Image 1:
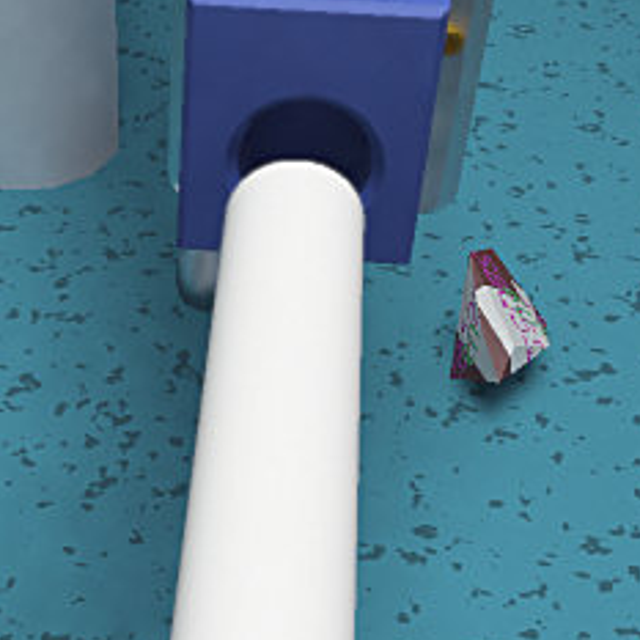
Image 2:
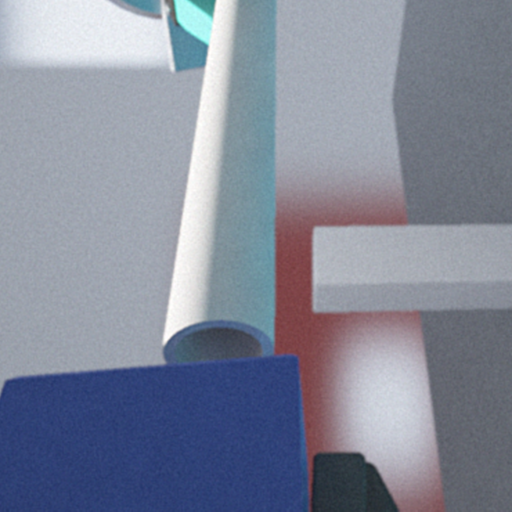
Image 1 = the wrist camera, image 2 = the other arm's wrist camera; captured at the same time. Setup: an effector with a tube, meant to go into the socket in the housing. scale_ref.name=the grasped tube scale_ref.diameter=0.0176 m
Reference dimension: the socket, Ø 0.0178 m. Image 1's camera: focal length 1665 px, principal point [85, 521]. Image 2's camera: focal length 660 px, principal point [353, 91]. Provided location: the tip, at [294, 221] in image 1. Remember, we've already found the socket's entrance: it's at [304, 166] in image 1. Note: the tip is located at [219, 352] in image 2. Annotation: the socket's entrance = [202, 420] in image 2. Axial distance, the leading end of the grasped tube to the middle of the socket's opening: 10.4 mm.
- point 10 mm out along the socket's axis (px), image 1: [301, 208]
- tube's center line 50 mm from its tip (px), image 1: [274, 481]
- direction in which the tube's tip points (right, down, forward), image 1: [0.13, -0.68, 0.72]
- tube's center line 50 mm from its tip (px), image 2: [235, 147]
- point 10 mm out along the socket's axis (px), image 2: [208, 358]
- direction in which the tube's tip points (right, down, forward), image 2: [0.09, 0.59, -0.80]
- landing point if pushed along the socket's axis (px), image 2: [213, 417]
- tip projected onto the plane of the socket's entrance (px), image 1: [297, 178]
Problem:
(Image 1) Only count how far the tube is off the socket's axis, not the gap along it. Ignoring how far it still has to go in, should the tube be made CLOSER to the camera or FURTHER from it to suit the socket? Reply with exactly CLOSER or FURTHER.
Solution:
CLOSER
